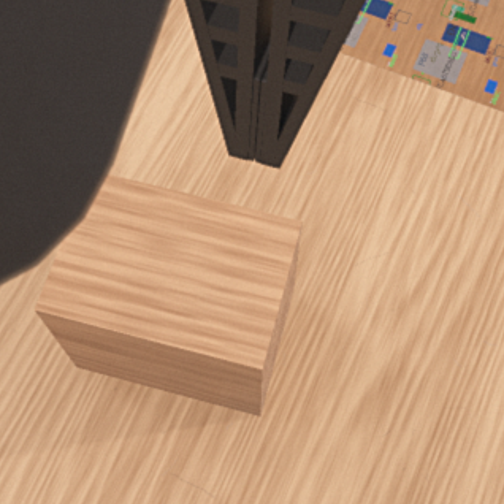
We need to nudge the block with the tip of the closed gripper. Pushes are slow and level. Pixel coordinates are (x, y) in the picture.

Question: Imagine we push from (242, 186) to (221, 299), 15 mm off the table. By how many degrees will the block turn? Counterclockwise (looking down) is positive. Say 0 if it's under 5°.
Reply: -13
